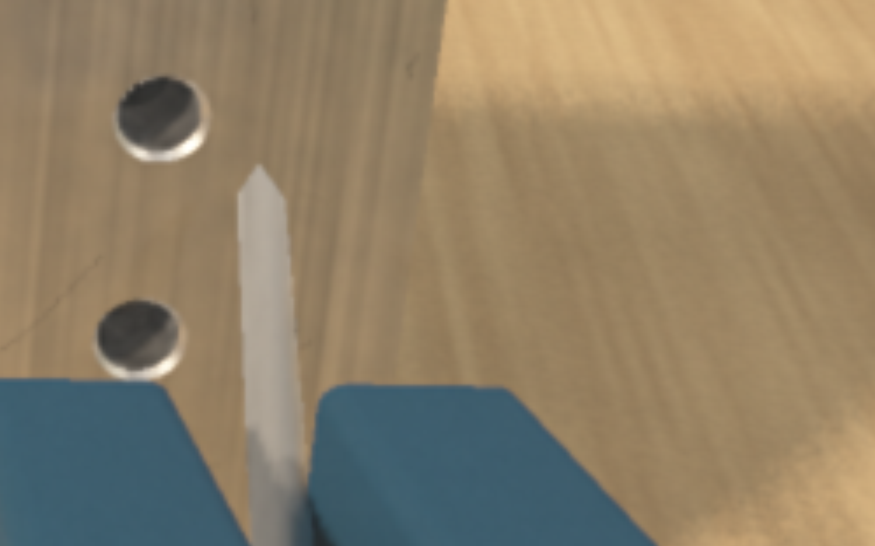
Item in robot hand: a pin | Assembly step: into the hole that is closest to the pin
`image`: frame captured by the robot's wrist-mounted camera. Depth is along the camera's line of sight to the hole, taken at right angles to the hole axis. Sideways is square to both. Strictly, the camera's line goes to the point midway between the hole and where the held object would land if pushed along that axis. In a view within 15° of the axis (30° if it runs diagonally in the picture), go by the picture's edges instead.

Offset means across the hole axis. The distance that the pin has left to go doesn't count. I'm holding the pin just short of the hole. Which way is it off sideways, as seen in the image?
Right.
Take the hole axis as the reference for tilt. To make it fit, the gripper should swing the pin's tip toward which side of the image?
Left
